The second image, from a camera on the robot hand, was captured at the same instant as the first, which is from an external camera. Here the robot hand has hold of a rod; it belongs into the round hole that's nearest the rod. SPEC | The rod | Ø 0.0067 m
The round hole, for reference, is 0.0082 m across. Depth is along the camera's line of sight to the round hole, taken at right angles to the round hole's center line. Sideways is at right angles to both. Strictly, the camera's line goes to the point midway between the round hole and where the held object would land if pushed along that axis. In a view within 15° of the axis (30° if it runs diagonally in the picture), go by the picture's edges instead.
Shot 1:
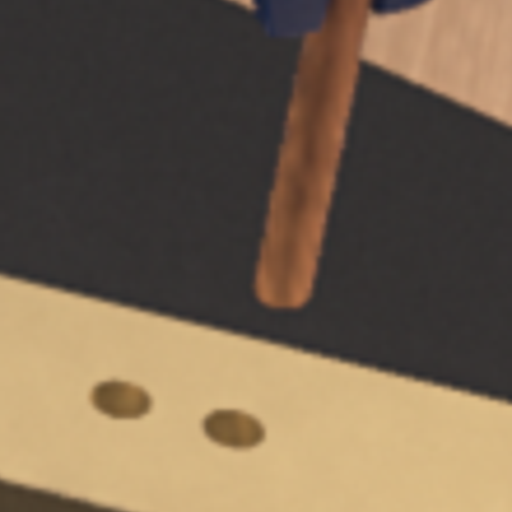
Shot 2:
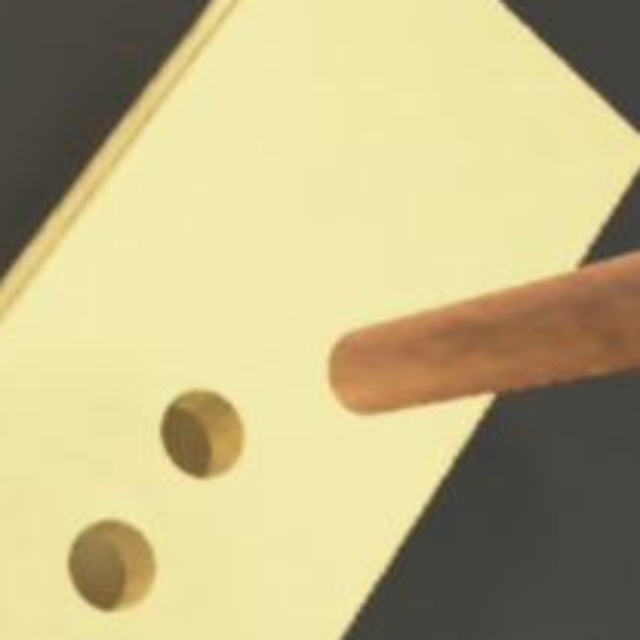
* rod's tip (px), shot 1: (282, 289)
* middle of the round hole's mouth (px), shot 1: (233, 428)
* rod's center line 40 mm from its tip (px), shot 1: (333, 40)
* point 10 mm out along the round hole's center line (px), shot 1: (248, 368)
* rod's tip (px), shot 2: (364, 372)
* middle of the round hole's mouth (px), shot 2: (202, 434)
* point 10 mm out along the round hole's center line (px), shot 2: (250, 411)
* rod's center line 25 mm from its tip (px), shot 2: (585, 322)
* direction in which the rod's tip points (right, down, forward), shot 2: [-0.43, -0.01, 0.90]
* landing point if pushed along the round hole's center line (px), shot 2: (232, 433)
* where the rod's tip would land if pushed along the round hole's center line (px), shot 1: (244, 442)
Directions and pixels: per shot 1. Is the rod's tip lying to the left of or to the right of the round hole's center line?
right
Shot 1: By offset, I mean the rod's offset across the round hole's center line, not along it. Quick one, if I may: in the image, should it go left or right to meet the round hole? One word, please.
left
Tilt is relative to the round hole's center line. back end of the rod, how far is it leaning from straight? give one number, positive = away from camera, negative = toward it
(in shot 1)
-7.1°
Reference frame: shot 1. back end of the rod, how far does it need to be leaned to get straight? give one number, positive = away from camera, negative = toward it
+7.1°
